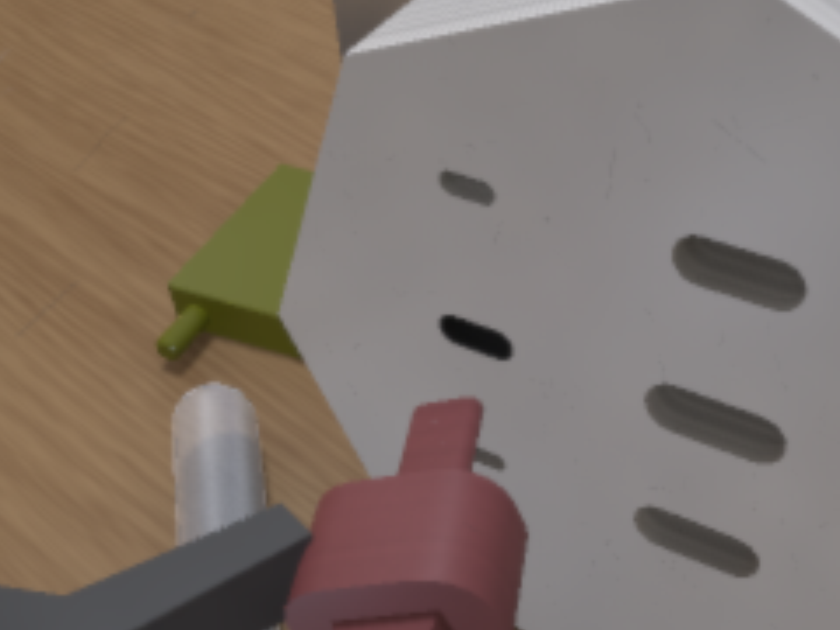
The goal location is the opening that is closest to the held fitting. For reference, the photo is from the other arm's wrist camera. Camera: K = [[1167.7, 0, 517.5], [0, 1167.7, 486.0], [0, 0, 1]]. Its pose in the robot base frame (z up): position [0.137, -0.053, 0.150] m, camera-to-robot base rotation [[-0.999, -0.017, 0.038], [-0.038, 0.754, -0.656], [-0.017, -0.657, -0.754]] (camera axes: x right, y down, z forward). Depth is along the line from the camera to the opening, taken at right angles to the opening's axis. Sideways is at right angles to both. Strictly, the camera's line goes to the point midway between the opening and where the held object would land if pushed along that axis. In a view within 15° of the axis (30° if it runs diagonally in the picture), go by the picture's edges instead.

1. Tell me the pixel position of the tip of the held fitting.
[448, 409]
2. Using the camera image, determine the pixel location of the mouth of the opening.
[475, 337]
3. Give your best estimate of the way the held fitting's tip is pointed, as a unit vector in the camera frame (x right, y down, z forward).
[0.12, -0.75, 0.65]
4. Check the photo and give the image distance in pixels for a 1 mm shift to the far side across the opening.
5.8
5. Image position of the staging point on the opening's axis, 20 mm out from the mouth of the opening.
[374, 456]
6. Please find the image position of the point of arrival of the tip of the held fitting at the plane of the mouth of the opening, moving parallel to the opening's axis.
[491, 356]
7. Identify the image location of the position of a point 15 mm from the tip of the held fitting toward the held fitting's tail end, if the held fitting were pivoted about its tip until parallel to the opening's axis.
[370, 504]
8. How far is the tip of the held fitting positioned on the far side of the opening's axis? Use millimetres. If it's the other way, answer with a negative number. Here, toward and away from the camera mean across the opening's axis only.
0.7
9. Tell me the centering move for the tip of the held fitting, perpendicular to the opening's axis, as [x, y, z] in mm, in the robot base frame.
[1.8, -0.9, 2.0]
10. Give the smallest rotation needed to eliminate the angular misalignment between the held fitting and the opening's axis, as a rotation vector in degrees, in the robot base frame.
[0, 0, -22]
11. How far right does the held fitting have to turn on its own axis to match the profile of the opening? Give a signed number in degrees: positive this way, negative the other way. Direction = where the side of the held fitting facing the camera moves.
18
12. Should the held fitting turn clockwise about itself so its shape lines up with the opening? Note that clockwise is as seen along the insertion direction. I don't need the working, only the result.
Yes
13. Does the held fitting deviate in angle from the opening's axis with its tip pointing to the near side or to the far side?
Far side
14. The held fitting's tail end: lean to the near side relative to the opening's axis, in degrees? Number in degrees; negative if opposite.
12
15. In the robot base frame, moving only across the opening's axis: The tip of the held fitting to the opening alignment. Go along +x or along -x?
+x
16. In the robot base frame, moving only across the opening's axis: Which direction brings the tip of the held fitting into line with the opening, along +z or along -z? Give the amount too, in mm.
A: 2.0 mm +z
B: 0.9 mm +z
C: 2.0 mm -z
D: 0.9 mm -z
A
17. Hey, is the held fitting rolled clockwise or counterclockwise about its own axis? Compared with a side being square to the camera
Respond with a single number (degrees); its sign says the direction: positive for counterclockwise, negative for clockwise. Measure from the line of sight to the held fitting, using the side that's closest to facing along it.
31
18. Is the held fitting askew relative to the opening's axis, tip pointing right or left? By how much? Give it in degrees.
Left, 19°
